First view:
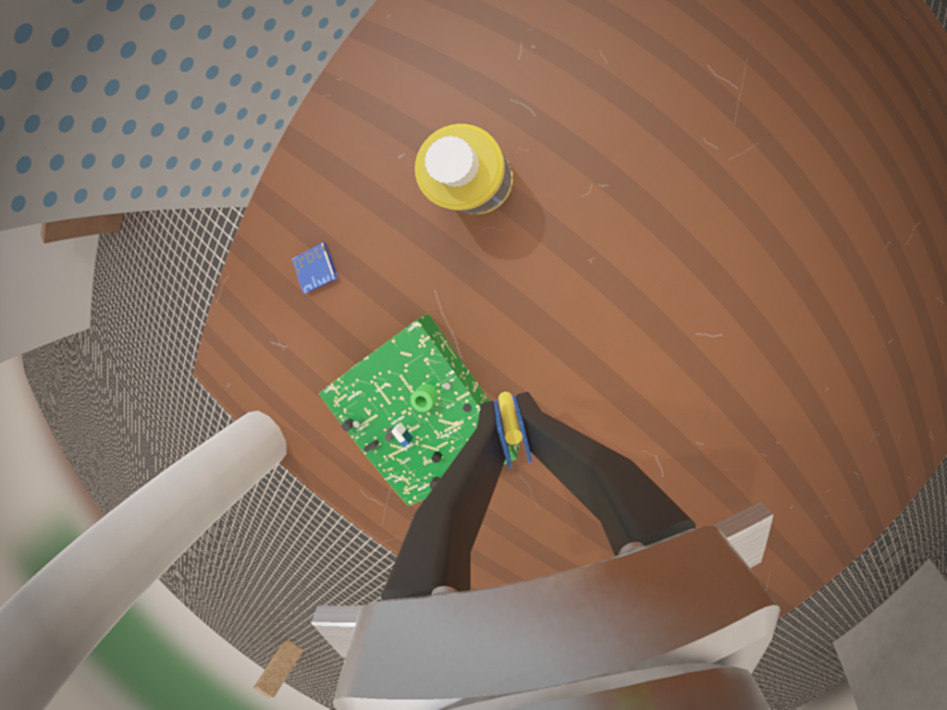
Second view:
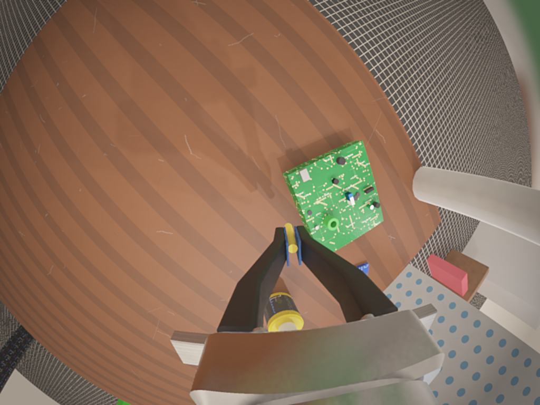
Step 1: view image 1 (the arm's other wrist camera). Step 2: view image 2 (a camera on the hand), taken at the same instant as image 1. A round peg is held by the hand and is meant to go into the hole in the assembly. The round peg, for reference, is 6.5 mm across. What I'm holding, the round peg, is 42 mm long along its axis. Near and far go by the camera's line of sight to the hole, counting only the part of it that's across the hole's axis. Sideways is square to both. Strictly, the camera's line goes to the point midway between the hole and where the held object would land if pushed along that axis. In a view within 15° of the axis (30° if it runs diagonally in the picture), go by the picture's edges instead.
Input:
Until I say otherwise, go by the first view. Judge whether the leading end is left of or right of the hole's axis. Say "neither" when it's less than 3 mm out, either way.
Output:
Right
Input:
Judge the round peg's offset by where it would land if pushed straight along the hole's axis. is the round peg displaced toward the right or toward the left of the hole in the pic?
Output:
toward the right
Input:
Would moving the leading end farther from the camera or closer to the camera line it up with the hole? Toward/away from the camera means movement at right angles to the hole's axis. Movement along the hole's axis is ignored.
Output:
Farther
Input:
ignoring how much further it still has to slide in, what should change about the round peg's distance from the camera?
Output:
make it farther
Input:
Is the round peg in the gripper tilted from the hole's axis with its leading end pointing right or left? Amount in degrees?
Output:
Left, 8.6 degrees
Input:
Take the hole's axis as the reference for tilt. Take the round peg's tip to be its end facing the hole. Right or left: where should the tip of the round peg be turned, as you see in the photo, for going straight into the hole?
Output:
right
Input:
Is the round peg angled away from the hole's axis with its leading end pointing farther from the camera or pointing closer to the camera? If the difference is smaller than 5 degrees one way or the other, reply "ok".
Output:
Farther
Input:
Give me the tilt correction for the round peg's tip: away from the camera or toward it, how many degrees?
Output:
Toward the camera, 8.7°
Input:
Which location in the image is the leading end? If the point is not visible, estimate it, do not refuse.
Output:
(505, 398)
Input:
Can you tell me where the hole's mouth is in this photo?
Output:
(420, 401)
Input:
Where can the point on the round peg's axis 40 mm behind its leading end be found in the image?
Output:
(513, 435)
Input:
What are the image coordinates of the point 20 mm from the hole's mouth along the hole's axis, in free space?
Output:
(407, 419)
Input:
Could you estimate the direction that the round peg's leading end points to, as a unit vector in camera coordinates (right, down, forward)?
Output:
[0.00, -0.25, 0.97]
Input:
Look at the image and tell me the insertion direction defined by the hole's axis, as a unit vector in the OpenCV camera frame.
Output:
[0.21, -0.31, 0.93]
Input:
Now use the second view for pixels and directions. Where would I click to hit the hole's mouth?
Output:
(333, 224)
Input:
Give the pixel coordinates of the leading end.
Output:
(288, 226)
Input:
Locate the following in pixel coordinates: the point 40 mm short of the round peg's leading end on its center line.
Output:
(292, 247)
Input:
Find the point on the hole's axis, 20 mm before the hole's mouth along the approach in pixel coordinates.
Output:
(344, 231)
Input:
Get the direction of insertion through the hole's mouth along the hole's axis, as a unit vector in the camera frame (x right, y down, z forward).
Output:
[-0.21, -0.22, 0.95]
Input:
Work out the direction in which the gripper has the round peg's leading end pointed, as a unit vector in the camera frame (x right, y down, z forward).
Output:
[0.00, -0.25, 0.97]
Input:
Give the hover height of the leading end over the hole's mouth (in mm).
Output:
1 mm
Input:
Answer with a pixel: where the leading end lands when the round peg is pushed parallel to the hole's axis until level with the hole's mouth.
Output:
(287, 226)
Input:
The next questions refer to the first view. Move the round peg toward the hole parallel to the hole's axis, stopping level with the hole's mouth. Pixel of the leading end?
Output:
(505, 397)
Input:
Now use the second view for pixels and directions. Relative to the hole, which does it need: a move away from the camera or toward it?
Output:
away
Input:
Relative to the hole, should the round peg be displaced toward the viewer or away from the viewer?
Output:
Away from the viewer
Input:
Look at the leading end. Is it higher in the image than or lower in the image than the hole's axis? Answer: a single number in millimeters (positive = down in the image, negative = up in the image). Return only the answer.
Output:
27
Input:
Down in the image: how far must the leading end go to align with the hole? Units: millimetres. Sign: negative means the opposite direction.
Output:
-27
